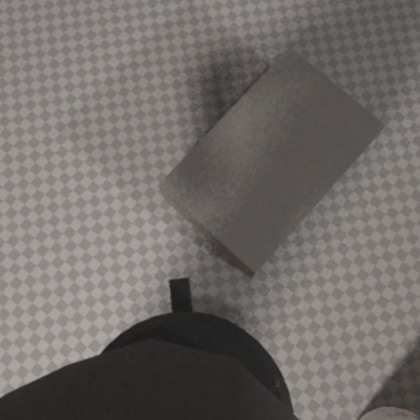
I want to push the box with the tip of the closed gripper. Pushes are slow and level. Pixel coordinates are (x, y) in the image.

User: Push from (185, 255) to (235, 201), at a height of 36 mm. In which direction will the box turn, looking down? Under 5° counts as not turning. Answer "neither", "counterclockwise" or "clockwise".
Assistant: neither
